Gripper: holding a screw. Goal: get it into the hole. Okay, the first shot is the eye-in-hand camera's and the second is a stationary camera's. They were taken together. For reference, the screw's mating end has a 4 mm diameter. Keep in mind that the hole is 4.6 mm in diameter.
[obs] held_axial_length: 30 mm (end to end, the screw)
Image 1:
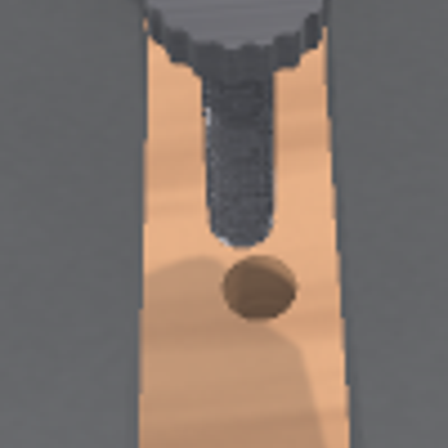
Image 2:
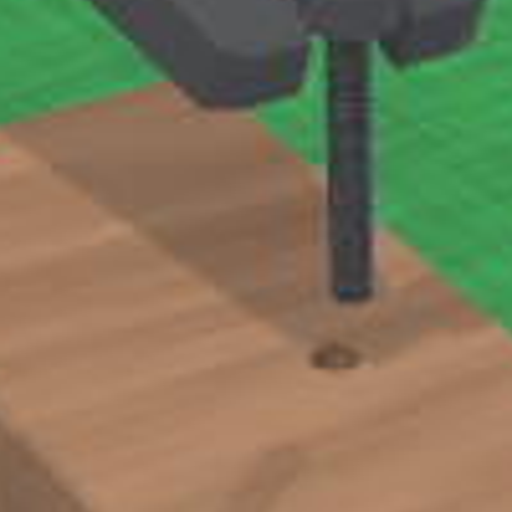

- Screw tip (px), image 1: (241, 220)
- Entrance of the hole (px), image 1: (259, 287)
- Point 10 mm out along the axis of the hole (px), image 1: (252, 217)
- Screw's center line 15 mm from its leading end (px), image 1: (239, 106)
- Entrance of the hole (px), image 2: (335, 358)
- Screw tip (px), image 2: (352, 293)
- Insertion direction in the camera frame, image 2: [-0.04, 0.77, 0.64]
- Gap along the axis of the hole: 0.71 cm
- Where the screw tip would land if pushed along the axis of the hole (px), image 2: (349, 363)
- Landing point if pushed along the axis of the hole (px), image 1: (246, 270)

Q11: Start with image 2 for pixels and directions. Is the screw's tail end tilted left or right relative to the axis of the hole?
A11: Left

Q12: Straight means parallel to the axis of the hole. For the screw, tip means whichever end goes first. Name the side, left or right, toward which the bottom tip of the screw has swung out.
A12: right

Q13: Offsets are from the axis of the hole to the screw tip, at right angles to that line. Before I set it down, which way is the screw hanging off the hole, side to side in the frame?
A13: Right

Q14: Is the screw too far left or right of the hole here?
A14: right
